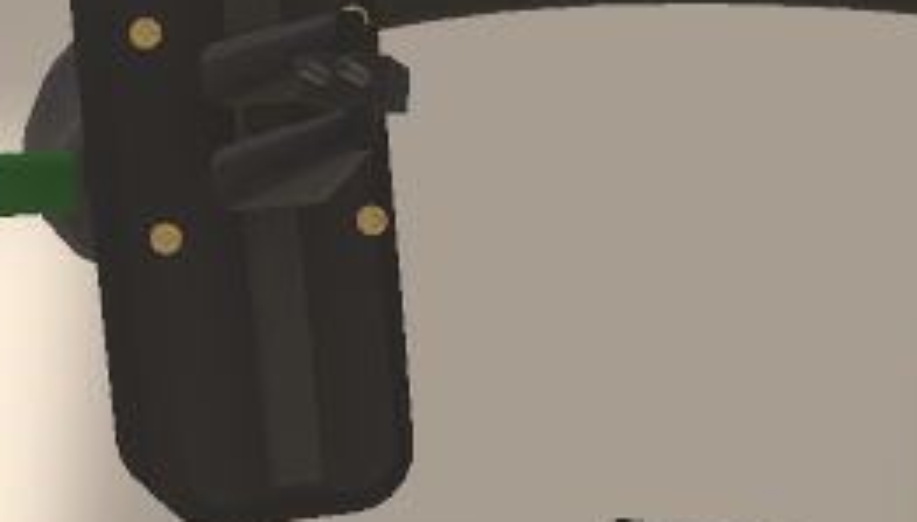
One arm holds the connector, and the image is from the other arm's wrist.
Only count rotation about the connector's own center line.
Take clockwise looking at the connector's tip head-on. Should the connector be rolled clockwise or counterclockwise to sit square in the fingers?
counterclockwise
